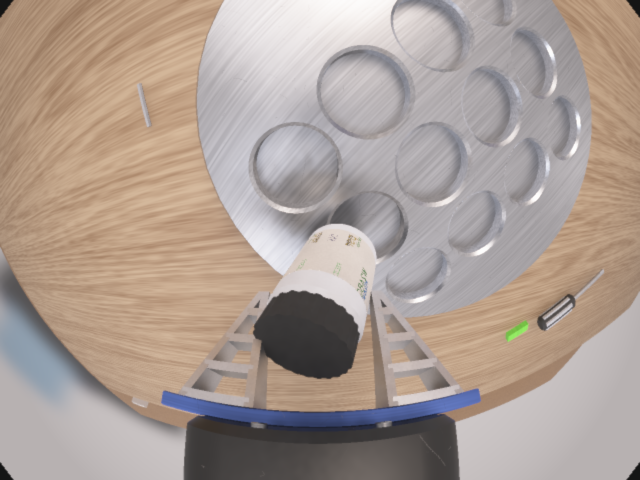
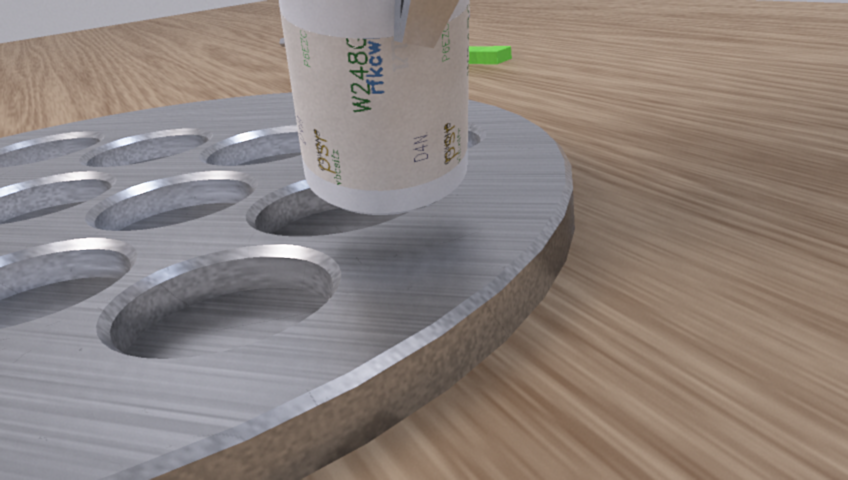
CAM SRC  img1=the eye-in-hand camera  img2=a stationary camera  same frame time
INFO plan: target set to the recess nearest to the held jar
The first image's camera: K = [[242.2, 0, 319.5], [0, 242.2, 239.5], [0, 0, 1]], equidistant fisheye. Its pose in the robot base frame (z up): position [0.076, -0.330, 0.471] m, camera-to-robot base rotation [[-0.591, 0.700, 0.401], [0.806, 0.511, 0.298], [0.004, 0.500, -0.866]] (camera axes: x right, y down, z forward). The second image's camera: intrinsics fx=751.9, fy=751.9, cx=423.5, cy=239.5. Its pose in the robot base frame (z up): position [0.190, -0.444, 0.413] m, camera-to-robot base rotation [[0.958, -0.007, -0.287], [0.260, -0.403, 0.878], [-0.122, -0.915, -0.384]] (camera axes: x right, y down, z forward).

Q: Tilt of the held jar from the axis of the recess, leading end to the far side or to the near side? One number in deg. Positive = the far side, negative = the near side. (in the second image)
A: +16.2
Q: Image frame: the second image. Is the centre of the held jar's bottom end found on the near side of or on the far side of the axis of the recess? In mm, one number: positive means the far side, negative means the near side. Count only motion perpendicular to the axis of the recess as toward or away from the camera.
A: -13.3
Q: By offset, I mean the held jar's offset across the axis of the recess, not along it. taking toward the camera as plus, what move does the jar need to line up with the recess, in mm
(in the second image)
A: -13.3 mm
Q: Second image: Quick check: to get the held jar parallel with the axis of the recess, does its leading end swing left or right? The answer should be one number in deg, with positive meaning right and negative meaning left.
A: +3.2
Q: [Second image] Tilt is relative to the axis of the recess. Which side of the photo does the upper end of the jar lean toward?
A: The right.
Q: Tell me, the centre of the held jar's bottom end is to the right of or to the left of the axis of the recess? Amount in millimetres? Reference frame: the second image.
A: Right, 13.3 mm
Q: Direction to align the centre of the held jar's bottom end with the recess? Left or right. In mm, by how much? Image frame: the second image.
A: Left, 13.3 mm
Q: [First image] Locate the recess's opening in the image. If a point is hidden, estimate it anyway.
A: (368, 231)
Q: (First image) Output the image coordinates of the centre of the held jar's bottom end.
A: (341, 254)
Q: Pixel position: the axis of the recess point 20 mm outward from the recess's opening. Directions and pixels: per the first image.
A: (375, 249)
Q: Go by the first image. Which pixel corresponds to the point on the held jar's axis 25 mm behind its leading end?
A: (330, 282)
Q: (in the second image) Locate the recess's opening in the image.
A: (338, 199)
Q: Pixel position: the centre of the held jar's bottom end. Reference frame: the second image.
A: (386, 171)
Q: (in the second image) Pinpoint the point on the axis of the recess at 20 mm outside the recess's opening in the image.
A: (325, 126)
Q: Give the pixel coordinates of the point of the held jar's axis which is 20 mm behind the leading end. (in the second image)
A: (381, 98)
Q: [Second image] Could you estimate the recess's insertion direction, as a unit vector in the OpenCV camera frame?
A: [0.12, 0.92, 0.38]
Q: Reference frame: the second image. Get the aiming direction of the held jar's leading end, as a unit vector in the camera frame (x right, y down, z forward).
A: [0.03, 0.78, 0.62]
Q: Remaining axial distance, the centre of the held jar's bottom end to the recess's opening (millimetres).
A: 9.7 mm
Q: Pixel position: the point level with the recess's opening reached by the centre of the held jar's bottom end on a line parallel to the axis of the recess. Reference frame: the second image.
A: (392, 208)
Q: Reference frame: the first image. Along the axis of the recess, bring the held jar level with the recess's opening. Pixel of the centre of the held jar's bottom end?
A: (339, 245)
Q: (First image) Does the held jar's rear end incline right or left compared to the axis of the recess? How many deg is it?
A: Left, 15.6°
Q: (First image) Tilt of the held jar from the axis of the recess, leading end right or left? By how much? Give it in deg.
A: Right, 15.6°
